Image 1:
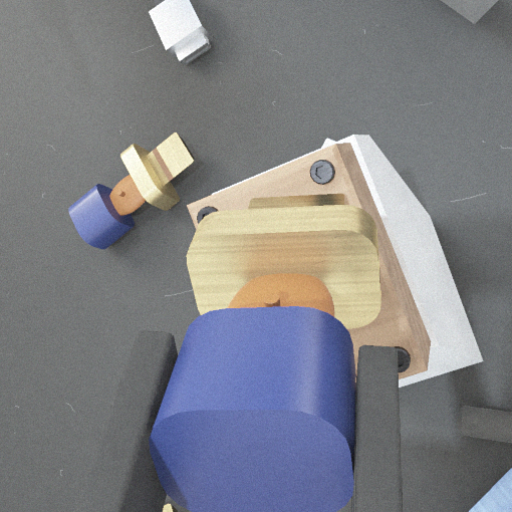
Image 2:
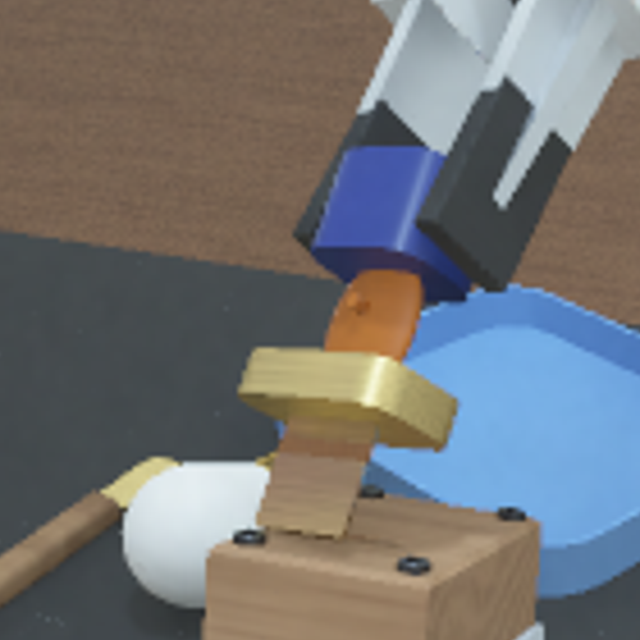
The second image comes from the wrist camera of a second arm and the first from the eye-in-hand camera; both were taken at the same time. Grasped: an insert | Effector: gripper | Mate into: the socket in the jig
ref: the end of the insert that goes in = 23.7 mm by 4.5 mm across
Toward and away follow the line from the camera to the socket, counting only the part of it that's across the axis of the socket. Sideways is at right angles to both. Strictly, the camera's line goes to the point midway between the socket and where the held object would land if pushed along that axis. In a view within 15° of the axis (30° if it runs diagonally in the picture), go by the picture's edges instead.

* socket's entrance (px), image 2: (353, 537)
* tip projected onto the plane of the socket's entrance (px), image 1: (300, 202)
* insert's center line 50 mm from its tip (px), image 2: (383, 293)
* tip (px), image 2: (304, 534)
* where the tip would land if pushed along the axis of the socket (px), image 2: (304, 544)
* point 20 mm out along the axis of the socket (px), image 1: (275, 260)
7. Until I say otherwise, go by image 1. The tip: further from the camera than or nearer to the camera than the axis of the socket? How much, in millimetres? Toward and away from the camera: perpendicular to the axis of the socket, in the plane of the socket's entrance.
nearer, 6.4 mm
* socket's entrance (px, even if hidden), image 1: (296, 245)
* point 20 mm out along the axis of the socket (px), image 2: (359, 436)
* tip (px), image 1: (298, 202)
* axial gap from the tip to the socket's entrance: 1.9 mm
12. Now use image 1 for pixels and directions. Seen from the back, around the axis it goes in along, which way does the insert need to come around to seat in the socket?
Counterclockwise
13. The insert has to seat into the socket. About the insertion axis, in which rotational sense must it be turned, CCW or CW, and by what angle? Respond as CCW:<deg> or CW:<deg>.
CCW:20
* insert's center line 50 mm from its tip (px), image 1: (273, 345)
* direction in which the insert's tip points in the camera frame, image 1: [0.08, -0.49, 0.87]
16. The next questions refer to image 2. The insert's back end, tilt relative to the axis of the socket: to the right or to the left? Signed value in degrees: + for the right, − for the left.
14
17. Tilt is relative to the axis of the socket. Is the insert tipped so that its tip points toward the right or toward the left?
Its tip points toward the left.
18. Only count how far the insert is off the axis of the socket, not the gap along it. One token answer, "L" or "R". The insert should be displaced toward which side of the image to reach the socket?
R
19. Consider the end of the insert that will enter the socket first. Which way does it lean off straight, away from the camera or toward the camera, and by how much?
Toward the camera, 23°
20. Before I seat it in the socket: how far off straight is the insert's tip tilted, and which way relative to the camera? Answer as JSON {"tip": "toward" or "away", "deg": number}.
{"tip": "toward", "deg": 23}
